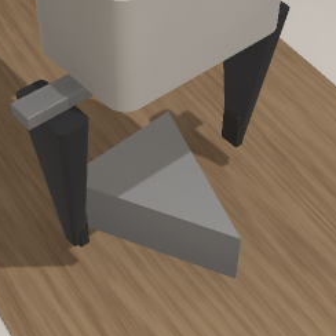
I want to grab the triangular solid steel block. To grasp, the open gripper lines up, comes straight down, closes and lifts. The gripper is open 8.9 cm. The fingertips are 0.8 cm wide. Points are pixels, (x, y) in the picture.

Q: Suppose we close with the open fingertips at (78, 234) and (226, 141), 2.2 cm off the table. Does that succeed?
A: Yes.
